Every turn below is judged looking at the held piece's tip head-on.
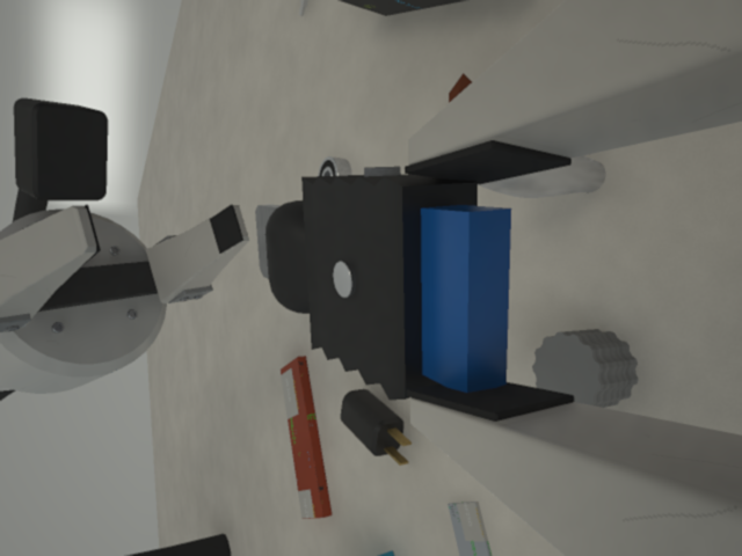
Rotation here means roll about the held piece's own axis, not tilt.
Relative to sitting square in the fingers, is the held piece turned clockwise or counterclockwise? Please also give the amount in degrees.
8° clockwise
